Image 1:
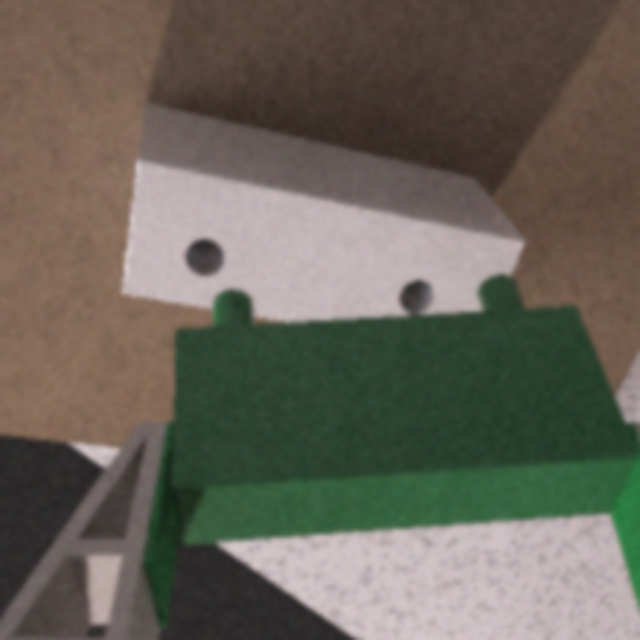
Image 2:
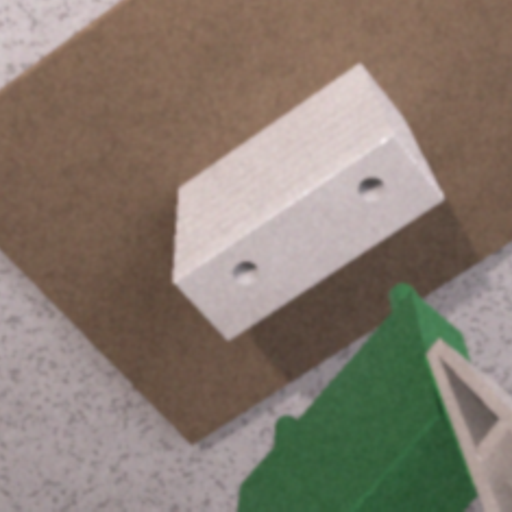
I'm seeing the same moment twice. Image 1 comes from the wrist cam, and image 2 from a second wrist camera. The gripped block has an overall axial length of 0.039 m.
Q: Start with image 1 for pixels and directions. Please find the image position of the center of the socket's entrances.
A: (314, 278)
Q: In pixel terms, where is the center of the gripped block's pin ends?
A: (365, 294)
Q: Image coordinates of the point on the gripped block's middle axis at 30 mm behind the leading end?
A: (394, 446)
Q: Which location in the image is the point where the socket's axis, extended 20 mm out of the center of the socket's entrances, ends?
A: (330, 330)
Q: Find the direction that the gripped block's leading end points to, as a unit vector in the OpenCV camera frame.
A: [-0.09, -0.79, 0.60]
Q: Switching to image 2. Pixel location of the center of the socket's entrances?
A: (307, 231)
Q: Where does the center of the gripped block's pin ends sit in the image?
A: (344, 361)
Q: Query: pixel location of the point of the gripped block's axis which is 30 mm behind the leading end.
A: (354, 505)
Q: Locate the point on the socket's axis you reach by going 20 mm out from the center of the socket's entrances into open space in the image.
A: (321, 300)
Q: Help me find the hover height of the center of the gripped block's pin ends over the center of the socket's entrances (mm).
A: 26.4 mm
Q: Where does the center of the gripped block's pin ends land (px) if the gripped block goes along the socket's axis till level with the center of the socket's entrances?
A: (323, 261)
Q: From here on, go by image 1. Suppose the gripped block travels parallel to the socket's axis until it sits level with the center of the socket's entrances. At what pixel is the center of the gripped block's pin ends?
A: (339, 228)
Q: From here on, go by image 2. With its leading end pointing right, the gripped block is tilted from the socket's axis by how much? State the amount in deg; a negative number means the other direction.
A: +7.0
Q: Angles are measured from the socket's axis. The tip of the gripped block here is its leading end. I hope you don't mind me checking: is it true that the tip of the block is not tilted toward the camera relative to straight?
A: Yes
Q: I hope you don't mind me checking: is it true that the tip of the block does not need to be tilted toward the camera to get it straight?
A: No
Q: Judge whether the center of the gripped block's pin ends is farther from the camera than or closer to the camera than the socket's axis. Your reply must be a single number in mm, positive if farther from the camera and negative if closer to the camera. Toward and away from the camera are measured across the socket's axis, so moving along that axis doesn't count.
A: +9.7
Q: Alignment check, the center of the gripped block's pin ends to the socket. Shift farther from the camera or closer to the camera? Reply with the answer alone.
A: closer
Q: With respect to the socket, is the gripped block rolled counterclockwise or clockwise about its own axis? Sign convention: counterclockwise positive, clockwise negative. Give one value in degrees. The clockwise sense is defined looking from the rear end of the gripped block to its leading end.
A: +15.6
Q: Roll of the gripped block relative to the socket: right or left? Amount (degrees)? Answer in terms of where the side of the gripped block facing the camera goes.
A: left, 15.6°
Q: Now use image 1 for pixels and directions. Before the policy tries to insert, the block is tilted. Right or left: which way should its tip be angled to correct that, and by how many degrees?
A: Left, 6.3 degrees
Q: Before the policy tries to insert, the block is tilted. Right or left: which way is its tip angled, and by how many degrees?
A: Right, 6.3 degrees
